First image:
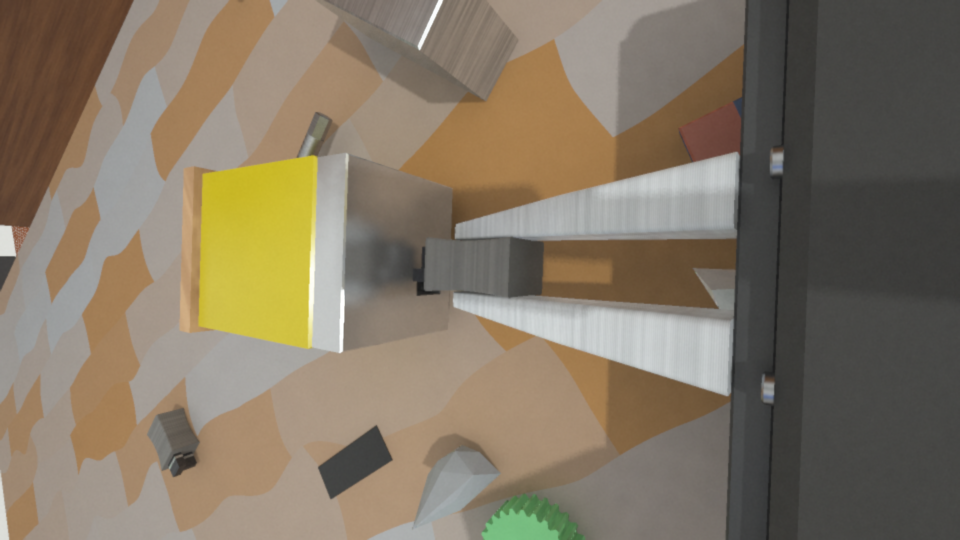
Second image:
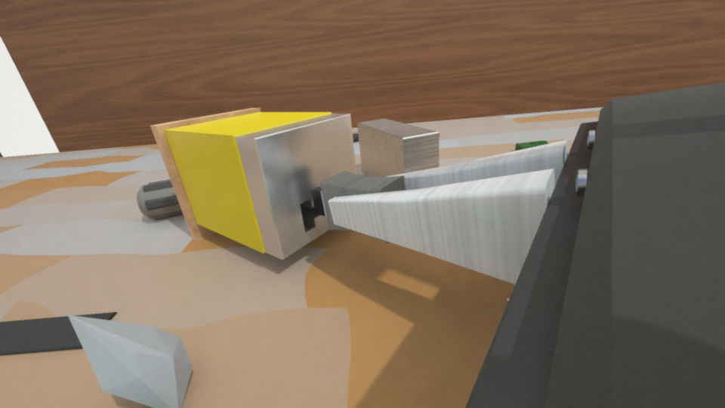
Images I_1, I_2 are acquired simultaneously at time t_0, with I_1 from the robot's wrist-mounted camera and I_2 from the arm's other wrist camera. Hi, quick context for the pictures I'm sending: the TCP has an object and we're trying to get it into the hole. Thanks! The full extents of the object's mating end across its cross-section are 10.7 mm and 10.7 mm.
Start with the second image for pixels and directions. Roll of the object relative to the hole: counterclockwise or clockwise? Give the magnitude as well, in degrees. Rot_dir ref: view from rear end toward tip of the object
0°
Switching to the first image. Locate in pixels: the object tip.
(424, 263)
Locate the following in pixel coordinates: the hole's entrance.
(429, 275)
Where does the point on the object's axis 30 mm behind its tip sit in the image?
(508, 267)
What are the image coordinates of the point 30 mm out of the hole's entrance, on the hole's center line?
(512, 279)
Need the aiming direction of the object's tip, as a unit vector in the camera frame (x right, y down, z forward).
[-0.84, -0.04, 0.55]
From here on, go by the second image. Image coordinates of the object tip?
(322, 197)
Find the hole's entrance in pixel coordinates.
(314, 212)
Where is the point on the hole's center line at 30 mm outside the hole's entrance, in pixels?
(372, 228)
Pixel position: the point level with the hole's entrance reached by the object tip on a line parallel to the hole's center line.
(318, 196)
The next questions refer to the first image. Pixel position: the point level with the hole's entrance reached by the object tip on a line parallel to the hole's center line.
(418, 263)
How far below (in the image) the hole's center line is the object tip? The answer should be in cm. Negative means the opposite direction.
-0.36
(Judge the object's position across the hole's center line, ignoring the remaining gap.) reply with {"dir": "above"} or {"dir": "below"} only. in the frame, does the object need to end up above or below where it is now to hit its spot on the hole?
{"dir": "below"}
